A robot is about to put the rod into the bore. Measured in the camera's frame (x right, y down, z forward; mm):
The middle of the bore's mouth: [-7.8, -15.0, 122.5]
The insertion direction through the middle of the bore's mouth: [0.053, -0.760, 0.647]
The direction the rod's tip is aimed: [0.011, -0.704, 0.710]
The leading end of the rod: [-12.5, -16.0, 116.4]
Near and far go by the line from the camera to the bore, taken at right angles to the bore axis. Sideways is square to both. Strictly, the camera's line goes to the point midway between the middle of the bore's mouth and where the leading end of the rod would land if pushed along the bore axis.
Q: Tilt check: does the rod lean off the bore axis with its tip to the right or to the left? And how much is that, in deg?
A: left, 2°
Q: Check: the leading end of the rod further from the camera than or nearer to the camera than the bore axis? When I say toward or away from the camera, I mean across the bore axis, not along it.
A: nearer
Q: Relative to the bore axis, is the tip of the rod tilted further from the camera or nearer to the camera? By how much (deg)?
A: further, 5°
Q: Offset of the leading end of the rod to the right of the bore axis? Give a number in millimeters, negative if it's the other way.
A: -5
